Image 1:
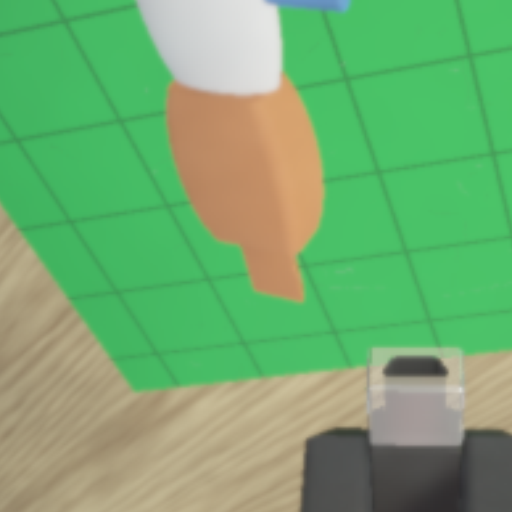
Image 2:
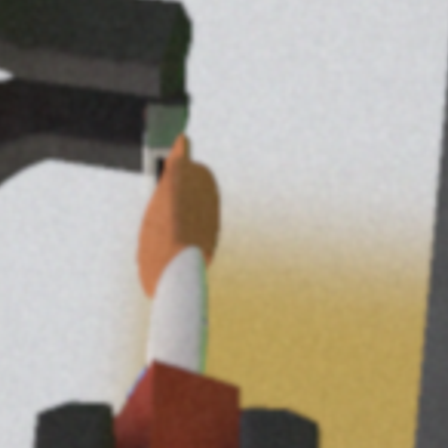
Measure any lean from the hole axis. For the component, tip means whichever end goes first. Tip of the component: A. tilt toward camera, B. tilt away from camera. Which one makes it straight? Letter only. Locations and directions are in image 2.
A
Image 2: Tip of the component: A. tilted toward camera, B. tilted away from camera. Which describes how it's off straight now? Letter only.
B
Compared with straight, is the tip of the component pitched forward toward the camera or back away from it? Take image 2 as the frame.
The tip is pitched back away from the camera.
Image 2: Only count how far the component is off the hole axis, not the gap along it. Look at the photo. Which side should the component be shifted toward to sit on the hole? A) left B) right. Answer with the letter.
A
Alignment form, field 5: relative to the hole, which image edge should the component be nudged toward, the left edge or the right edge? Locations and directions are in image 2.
Left edge
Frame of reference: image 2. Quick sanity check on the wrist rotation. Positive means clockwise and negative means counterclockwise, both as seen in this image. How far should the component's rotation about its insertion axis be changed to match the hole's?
-23°
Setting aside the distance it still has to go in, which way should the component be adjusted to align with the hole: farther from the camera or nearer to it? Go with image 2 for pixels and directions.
Farther
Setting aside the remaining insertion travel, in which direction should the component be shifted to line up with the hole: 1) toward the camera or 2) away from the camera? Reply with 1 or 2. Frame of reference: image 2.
2
